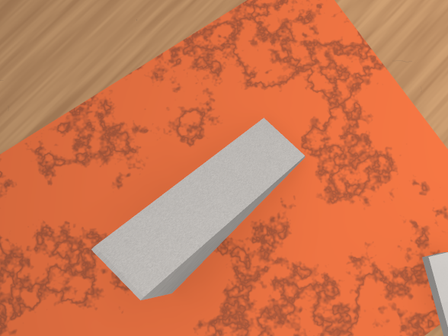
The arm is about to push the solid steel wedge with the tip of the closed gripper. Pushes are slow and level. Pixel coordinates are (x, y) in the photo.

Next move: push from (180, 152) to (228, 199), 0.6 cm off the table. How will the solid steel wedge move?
It slides, and turns clockwise by about 35° (seen from above).
